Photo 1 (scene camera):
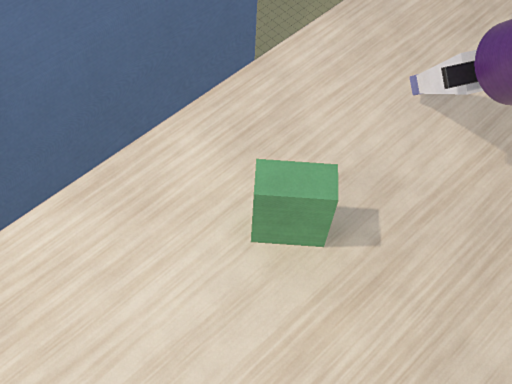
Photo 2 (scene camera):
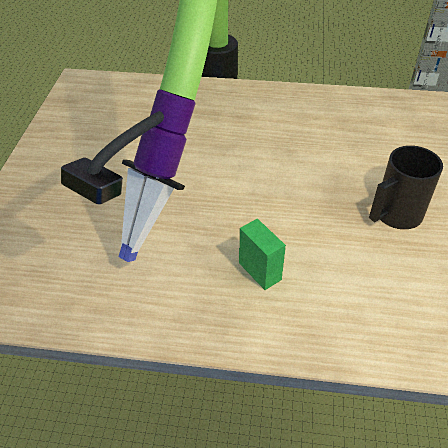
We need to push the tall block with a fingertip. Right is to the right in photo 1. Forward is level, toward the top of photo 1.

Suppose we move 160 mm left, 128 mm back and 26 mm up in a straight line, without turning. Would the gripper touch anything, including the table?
Yes
